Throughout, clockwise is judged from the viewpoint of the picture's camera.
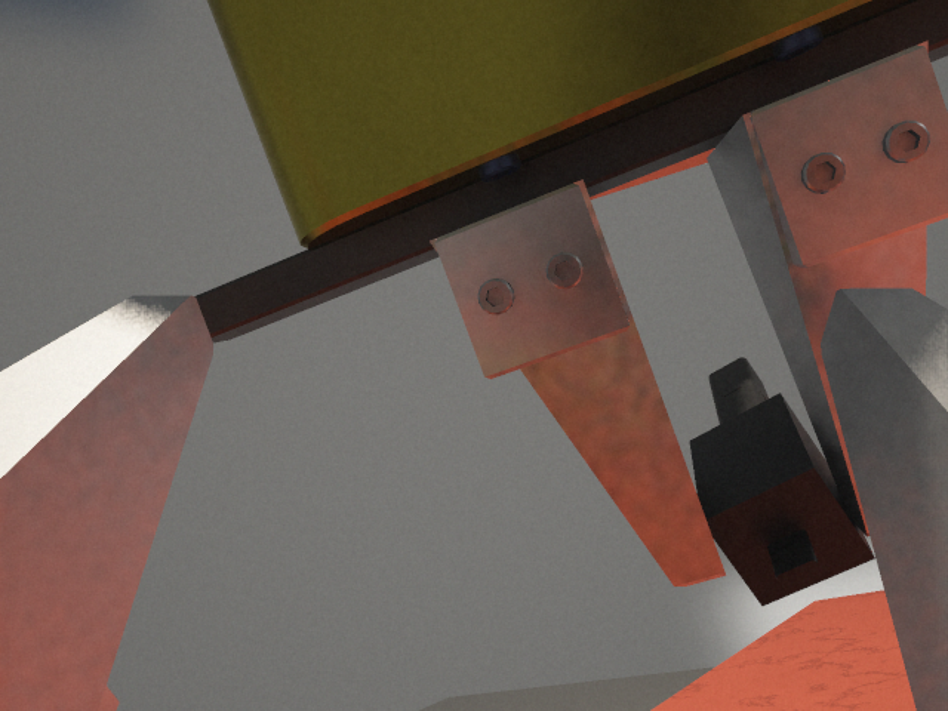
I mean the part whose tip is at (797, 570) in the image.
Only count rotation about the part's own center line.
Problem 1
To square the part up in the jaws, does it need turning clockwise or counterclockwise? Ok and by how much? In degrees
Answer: clockwise, 14 deg

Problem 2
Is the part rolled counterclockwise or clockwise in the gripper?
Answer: counterclockwise
